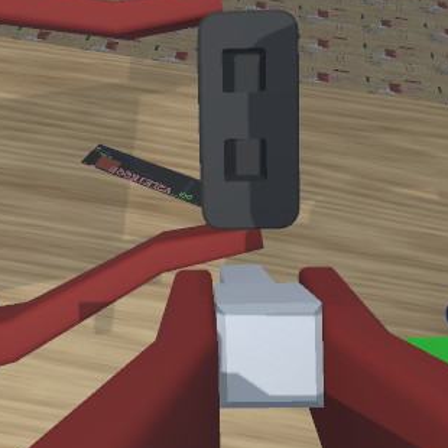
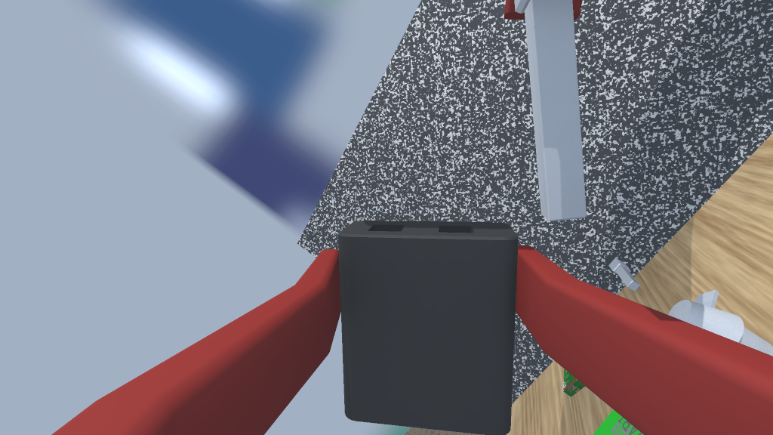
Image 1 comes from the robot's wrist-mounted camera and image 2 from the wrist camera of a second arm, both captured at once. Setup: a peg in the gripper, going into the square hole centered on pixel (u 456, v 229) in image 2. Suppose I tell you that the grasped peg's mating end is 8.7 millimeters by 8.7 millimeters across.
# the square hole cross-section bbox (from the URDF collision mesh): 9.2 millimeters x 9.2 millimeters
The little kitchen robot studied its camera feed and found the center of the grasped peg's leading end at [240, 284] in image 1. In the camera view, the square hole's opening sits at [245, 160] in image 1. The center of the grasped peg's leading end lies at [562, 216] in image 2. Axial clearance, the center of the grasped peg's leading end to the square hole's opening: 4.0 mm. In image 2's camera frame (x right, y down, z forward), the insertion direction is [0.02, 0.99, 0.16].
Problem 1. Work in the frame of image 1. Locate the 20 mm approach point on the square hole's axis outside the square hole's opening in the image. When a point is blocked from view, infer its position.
[252, 167]
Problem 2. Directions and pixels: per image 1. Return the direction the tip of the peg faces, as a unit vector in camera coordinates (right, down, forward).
[0.05, -0.01, 1.00]
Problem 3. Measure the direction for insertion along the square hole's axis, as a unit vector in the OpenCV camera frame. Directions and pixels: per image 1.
[0.03, -0.13, 0.99]
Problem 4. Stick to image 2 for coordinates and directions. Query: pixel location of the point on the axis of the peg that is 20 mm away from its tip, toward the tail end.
[556, 136]
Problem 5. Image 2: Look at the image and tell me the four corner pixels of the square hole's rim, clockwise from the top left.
[439, 225], [472, 226], [474, 232], [438, 232]
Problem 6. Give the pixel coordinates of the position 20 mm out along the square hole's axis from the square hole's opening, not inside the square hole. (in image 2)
[457, 154]
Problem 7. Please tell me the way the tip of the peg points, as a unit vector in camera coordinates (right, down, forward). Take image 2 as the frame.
[0.14, 0.98, 0.15]
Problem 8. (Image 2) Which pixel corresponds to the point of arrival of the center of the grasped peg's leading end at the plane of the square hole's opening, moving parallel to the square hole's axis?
[562, 232]
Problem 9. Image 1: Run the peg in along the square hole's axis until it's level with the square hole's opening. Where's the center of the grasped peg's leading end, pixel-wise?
[239, 280]
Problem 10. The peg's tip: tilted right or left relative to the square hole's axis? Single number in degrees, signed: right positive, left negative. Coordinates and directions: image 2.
7
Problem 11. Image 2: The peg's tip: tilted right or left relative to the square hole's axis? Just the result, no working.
right
